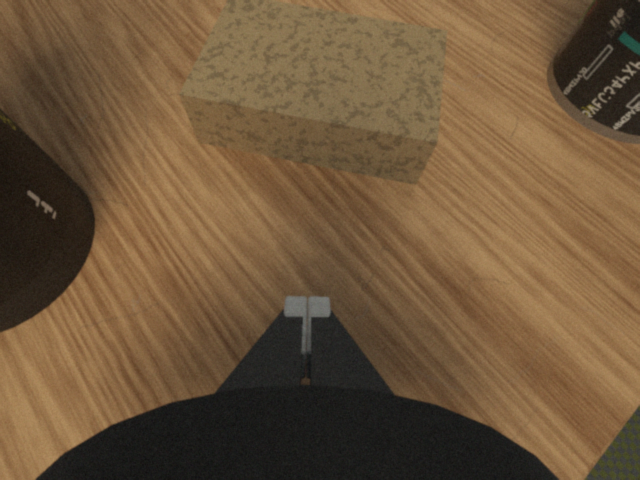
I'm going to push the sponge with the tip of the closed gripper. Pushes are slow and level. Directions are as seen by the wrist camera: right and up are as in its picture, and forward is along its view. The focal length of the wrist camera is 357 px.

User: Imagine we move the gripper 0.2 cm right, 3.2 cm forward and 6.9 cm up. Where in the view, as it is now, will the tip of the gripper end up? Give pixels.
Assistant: (315, 118)

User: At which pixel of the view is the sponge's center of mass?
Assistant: (321, 87)

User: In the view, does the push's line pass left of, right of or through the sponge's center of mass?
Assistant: Through it

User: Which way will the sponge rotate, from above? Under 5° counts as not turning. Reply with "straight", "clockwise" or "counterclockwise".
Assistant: straight
